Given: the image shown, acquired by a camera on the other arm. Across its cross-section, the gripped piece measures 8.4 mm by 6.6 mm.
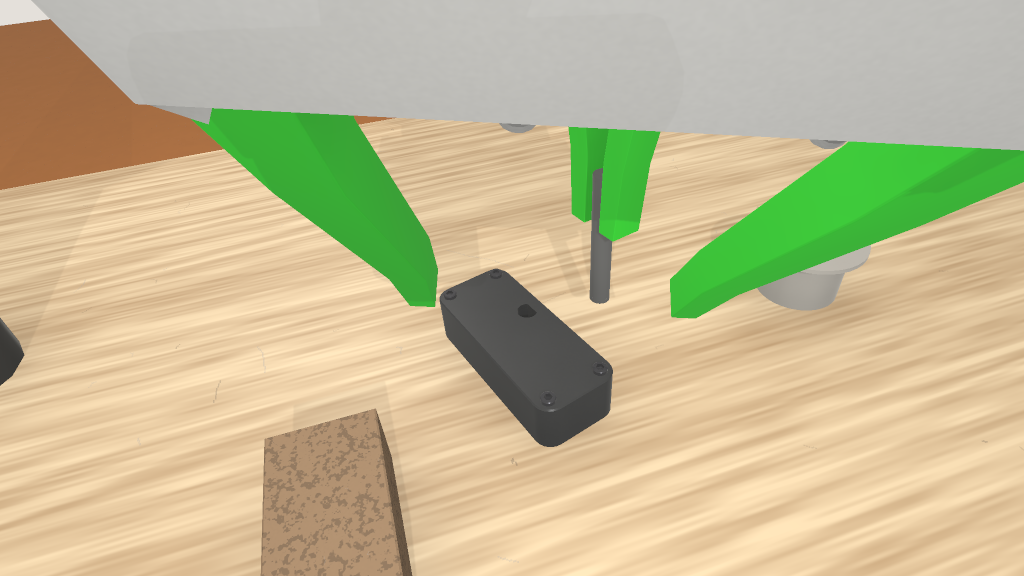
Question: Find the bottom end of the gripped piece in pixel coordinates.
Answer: (599, 297)
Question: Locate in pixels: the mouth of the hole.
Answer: (527, 310)
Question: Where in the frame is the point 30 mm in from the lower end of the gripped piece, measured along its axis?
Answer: (601, 239)
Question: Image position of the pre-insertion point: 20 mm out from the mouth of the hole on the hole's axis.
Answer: (524, 273)
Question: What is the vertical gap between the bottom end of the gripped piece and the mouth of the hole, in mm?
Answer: 2 mm
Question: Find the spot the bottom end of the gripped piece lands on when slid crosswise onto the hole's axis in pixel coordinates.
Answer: (527, 307)
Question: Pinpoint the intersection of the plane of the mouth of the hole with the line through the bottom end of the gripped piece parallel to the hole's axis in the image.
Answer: (599, 300)
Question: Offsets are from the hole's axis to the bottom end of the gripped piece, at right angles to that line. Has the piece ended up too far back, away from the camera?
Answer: Yes
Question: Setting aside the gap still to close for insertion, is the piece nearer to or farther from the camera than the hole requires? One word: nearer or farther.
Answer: farther
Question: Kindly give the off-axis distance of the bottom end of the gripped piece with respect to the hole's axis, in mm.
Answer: 31 mm
